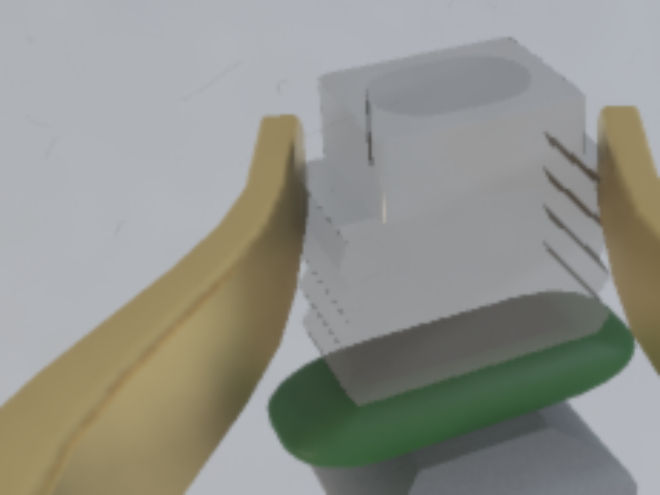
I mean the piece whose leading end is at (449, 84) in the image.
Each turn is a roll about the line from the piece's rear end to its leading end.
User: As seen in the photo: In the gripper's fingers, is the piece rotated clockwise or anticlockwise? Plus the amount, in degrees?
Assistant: 24 degrees anticlockwise
